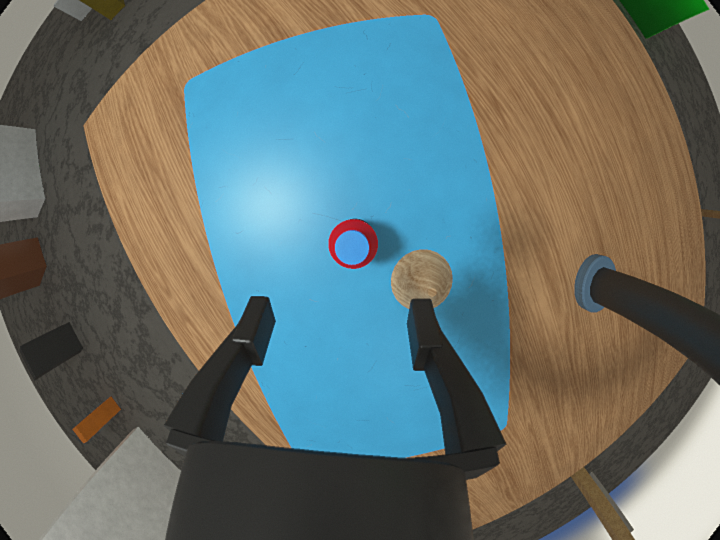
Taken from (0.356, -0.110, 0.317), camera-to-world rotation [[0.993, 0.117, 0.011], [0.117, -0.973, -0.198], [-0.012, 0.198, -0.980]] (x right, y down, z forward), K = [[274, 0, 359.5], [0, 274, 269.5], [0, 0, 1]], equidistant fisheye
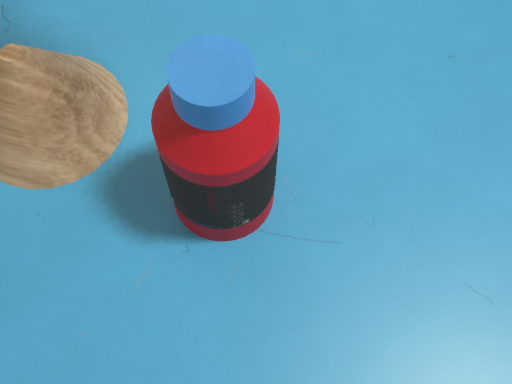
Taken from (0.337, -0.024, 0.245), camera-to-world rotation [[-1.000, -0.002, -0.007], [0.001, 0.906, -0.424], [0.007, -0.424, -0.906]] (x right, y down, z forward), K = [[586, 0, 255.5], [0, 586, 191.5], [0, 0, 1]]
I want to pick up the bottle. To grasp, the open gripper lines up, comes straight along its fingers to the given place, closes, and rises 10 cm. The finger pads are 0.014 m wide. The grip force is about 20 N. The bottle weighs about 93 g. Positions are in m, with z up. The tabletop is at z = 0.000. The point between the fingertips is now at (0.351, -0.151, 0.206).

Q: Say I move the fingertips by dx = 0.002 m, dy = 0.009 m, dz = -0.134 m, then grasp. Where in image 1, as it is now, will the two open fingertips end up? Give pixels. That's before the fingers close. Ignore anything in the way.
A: (322, 251) and (388, 251)

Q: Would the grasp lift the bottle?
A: Yes

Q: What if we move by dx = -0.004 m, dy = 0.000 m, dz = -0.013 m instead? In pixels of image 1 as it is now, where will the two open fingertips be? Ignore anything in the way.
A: (274, 299) and (396, 301)

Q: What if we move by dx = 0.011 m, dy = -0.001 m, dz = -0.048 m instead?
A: (315, 286) and (414, 287)

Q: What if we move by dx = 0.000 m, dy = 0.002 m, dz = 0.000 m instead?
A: (273, 304) and (409, 306)

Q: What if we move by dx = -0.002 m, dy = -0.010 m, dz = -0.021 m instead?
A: (280, 313) and (394, 315)
